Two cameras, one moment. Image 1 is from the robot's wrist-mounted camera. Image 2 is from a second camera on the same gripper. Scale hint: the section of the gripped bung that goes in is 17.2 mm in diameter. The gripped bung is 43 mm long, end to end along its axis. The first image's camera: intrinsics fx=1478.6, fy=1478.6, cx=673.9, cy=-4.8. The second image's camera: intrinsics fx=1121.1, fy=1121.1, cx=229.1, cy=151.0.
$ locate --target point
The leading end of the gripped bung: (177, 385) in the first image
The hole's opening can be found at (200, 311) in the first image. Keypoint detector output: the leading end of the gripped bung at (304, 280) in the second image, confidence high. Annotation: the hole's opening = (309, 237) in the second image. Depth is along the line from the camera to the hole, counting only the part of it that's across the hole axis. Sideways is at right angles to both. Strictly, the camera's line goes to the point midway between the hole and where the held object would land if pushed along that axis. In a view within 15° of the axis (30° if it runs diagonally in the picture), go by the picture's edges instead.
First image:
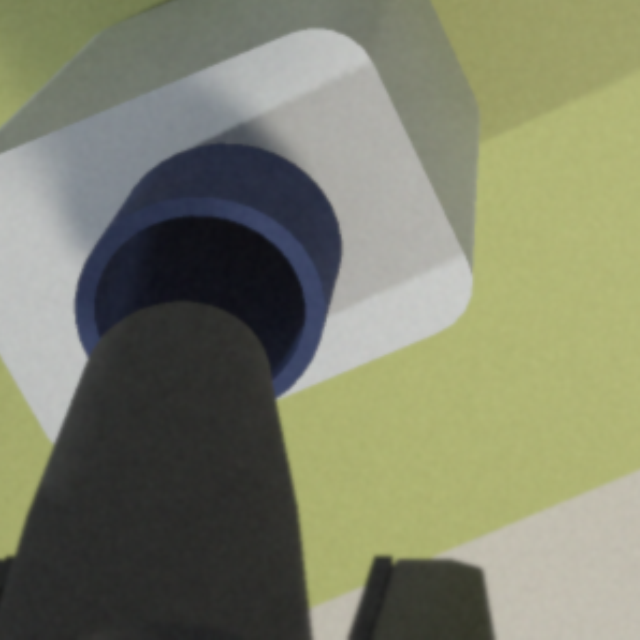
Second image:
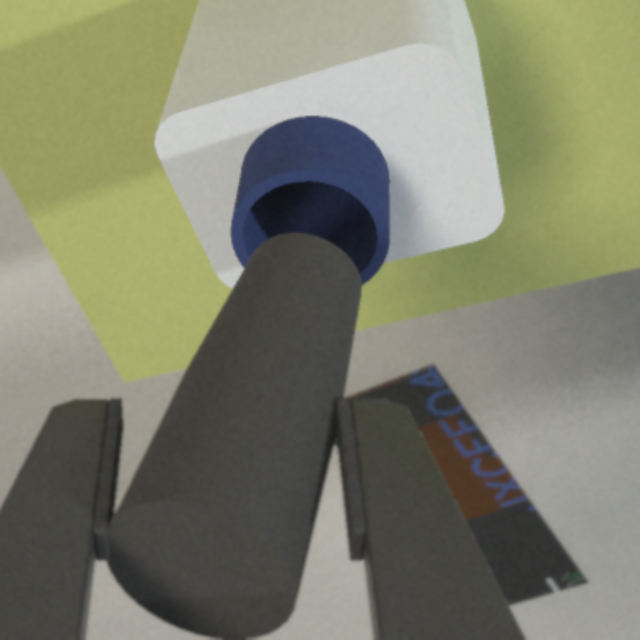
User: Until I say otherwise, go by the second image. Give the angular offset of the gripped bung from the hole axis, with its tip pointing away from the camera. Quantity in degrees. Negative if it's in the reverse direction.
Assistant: -1
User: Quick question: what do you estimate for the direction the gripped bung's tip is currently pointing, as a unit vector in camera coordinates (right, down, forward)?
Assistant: [0.27, -0.51, 0.81]
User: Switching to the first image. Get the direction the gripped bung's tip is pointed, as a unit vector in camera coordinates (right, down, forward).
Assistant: [-0.27, -0.22, 0.94]
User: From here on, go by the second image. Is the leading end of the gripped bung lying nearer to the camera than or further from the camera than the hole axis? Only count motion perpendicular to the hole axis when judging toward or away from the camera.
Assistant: Nearer
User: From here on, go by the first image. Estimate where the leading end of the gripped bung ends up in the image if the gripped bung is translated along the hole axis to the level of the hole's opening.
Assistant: (203, 325)
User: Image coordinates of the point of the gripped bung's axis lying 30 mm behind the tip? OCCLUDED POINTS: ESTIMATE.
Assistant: (156, 622)
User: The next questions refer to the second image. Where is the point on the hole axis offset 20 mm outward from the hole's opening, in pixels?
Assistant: (300, 340)
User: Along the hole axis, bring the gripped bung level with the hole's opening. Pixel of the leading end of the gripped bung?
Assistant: (308, 229)
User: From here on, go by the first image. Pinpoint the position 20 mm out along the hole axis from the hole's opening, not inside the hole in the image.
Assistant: (145, 433)
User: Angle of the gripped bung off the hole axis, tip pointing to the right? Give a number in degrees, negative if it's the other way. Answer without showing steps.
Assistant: -8
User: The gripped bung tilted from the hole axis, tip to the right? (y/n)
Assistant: No
